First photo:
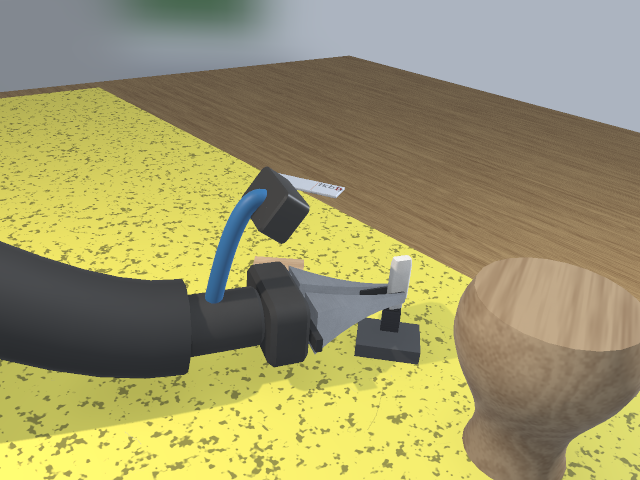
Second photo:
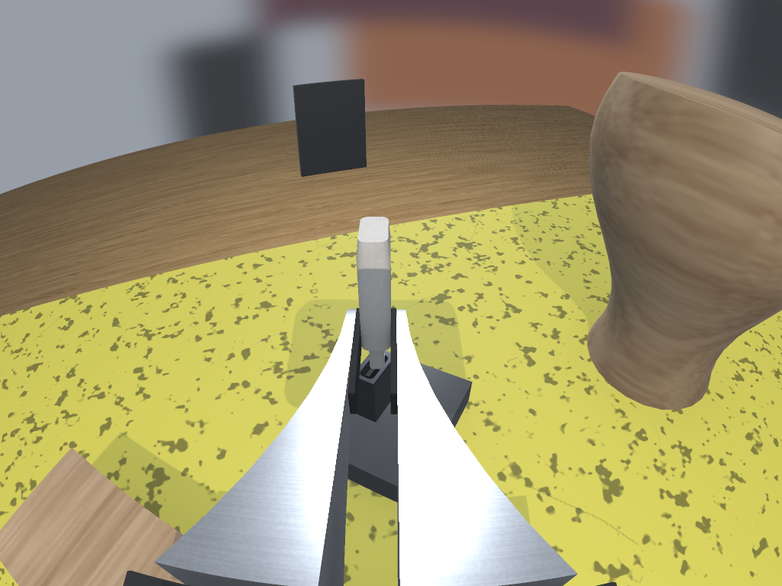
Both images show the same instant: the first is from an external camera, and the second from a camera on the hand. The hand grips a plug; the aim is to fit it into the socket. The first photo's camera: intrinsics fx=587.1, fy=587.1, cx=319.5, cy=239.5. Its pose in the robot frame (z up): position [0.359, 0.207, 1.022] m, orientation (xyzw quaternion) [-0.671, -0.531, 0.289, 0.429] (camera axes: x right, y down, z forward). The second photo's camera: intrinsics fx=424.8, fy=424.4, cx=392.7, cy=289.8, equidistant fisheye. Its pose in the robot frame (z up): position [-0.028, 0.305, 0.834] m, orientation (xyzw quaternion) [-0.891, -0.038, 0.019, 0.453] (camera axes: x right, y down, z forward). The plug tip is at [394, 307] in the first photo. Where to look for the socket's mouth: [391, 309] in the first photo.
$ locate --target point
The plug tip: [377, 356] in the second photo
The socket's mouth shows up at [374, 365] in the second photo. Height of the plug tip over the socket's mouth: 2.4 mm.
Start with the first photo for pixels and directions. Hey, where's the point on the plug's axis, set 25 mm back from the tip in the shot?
[398, 284]
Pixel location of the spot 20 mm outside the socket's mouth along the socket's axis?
[394, 290]
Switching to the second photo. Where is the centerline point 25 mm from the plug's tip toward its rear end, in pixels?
[375, 301]
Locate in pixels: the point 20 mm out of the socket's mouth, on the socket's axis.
[372, 323]
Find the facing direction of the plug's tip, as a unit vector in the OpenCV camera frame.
[0.00, 0.81, 0.59]
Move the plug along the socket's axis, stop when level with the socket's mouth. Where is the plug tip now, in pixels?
[377, 361]
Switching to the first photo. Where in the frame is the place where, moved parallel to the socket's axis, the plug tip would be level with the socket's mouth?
[394, 309]
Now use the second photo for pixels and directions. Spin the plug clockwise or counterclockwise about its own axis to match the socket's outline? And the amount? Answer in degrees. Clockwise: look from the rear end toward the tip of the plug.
28° clockwise
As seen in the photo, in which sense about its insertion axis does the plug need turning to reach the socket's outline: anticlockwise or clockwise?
clockwise
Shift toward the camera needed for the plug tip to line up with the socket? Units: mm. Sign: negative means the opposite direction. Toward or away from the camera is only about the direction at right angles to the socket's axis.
+2.0
